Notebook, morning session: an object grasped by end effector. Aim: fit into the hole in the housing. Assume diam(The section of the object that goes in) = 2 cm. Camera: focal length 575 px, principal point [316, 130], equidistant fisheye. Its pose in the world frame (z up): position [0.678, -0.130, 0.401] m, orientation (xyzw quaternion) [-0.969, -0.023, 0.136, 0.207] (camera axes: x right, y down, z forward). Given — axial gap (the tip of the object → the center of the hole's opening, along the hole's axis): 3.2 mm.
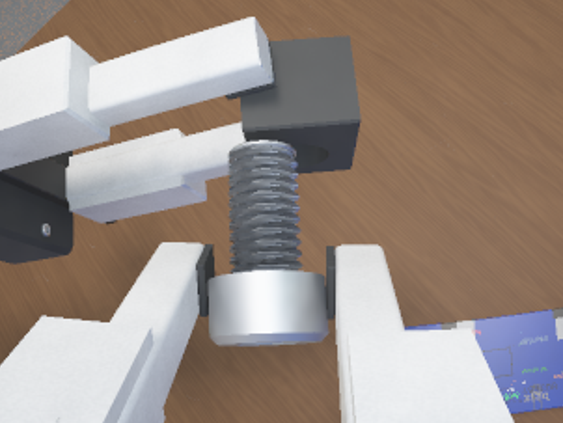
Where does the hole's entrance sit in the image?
[296, 157]

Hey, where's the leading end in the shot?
[262, 152]

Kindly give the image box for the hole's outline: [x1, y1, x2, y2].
[263, 144, 328, 168]

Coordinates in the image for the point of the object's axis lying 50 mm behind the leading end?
[268, 330]

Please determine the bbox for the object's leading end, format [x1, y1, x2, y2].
[230, 139, 293, 163]

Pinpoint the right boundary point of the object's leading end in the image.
[294, 150]

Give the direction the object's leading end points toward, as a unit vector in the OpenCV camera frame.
[-0.06, -0.92, 0.39]

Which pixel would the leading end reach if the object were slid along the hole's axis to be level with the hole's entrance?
[261, 141]

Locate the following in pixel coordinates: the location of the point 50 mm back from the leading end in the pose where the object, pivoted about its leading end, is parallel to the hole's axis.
[274, 330]

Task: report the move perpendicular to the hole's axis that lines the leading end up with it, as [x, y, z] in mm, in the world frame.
[5.1, 1.8, -16.7]

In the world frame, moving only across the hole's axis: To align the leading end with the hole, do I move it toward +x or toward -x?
+x

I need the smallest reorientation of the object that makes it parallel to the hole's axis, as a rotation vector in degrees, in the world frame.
[0, 0, 2]

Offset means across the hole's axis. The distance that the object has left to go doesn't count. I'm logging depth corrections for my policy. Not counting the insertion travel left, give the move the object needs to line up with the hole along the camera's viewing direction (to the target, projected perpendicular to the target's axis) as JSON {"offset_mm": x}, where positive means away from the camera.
{"offset_mm": 14.5}

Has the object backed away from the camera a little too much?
No
